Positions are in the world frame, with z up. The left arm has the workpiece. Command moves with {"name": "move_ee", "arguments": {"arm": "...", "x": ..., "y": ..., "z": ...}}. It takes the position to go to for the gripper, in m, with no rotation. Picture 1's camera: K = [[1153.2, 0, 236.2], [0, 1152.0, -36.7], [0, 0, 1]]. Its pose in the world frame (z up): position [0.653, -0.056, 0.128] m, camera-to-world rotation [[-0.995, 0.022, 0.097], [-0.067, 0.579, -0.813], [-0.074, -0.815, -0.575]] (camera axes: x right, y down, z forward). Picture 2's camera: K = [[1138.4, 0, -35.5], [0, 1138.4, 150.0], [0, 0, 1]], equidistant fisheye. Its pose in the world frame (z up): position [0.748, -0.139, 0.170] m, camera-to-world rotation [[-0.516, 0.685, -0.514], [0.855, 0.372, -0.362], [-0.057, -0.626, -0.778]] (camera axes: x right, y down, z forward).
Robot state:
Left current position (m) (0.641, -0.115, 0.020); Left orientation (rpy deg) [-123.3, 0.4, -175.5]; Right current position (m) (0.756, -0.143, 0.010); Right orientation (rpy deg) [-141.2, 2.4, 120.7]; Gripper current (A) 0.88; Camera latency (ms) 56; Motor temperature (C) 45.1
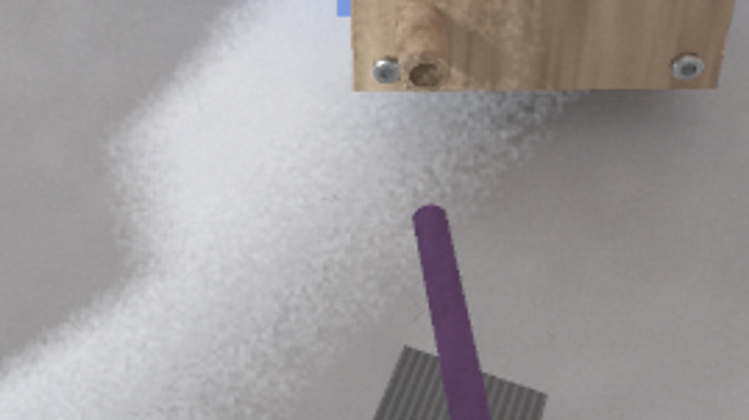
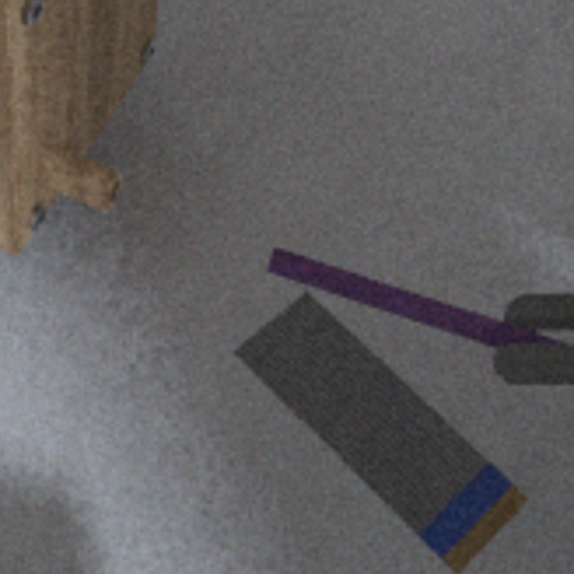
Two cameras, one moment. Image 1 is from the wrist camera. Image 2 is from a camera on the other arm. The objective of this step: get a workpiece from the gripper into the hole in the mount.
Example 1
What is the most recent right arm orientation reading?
[-141.2, 2.4, 120.7]
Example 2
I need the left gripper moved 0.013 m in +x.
{"name": "move_ee", "arguments": {"arm": "left", "x": 0.654, "y": -0.115, "z": 0.020}}
